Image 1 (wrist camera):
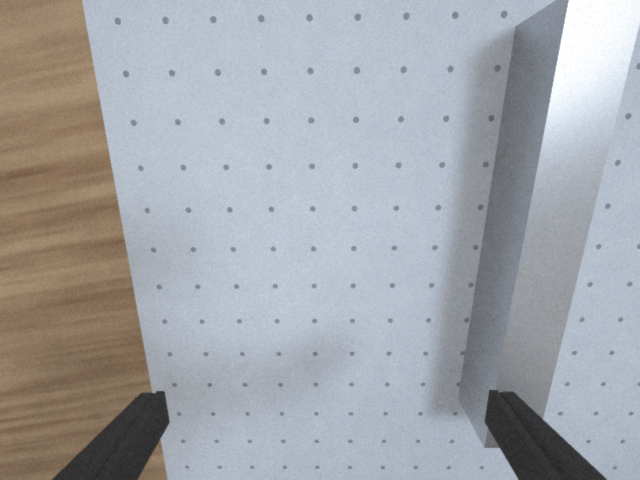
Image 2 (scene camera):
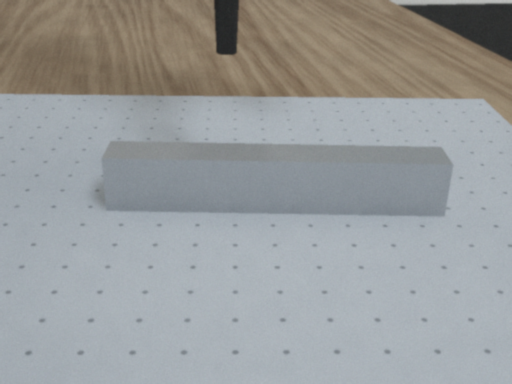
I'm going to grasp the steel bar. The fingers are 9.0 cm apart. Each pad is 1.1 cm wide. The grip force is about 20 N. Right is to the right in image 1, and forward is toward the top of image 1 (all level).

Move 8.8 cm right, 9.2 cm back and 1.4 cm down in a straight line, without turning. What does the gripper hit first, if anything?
Nothing
